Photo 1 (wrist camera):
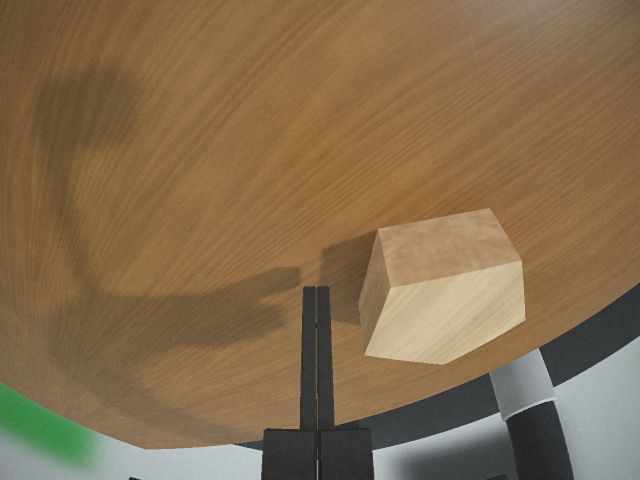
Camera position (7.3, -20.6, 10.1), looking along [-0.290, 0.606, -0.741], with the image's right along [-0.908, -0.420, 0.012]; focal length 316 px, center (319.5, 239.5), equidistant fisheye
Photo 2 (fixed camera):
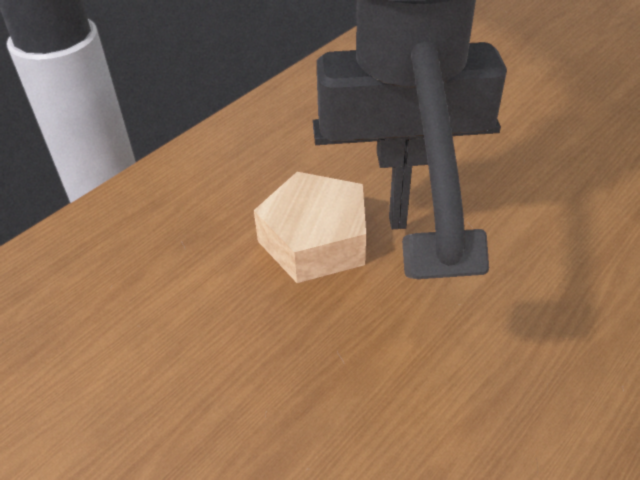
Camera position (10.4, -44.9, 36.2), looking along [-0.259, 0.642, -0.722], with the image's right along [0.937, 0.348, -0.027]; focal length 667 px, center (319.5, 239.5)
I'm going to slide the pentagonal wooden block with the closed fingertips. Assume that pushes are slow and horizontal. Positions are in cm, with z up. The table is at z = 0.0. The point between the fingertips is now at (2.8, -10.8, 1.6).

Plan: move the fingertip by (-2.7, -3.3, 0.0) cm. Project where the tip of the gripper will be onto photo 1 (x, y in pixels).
(411, 263)

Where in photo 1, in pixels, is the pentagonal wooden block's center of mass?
(443, 296)

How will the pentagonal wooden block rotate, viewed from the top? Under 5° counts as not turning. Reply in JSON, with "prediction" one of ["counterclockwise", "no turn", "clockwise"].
{"prediction": "clockwise"}

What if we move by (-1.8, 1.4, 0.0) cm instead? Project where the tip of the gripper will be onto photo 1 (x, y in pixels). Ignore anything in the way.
(337, 319)

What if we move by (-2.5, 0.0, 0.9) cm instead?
(367, 323)

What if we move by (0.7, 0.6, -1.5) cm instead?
(296, 271)
